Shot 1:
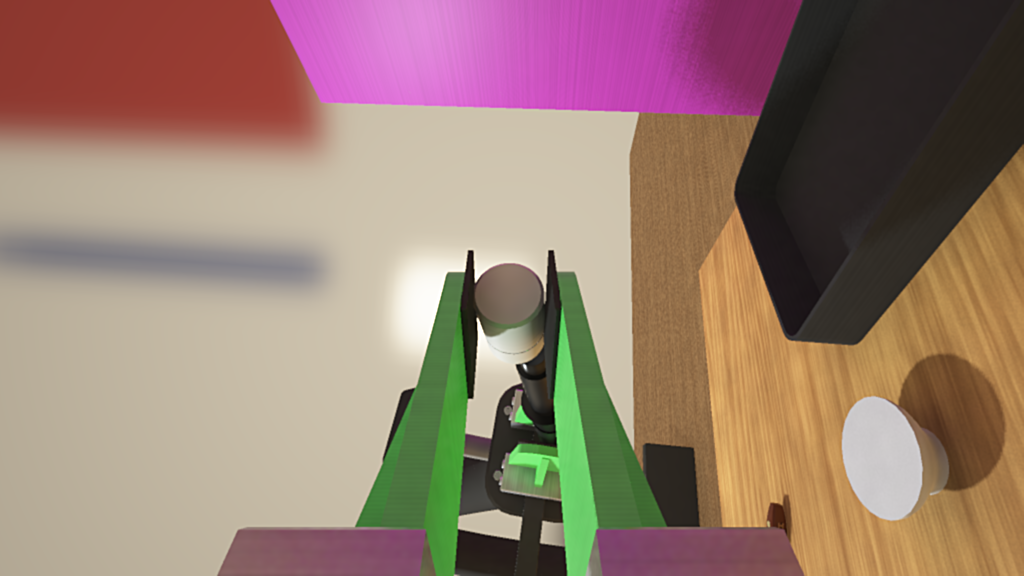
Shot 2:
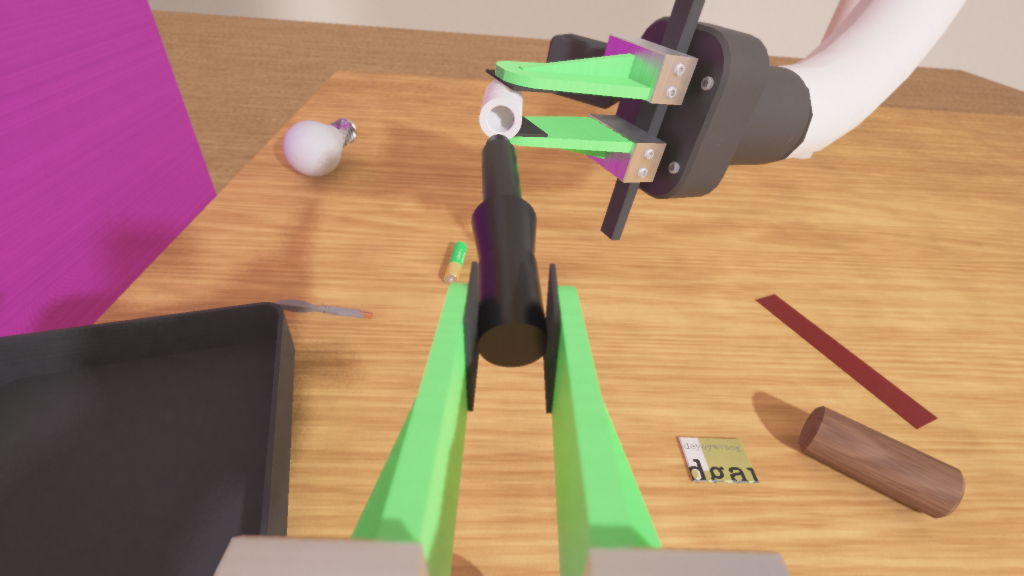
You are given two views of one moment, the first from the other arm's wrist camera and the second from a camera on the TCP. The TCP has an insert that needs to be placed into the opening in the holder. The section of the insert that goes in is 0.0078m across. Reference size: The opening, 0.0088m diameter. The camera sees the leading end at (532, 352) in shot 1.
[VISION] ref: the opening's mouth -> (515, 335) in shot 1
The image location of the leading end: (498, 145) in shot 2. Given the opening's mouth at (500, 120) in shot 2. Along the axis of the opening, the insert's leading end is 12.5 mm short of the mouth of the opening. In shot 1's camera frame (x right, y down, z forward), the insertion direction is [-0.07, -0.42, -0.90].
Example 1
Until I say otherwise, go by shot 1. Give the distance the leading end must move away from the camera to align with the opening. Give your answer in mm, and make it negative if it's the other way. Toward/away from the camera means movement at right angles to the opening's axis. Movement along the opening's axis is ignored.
0.8
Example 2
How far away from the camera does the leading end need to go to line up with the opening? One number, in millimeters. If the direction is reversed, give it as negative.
0.8
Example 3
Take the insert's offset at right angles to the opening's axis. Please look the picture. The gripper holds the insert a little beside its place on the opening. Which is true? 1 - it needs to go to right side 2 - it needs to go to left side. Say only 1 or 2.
2
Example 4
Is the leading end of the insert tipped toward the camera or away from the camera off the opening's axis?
away
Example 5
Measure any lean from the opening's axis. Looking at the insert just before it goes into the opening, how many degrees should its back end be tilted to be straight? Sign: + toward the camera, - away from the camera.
-6.3°
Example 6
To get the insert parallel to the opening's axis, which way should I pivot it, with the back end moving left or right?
left
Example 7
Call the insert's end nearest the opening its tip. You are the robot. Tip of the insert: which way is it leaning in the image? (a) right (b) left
b
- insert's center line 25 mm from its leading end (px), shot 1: (541, 384)
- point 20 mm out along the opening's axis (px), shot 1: (520, 359)
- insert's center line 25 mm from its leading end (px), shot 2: (501, 188)
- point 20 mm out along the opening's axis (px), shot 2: (497, 143)
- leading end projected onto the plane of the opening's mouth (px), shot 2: (500, 130)
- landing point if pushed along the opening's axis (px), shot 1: (530, 336)
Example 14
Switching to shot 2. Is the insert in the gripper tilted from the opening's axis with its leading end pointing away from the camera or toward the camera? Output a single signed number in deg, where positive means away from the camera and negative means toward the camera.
-4.6
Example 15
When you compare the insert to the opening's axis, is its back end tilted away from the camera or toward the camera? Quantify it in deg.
4.6° away
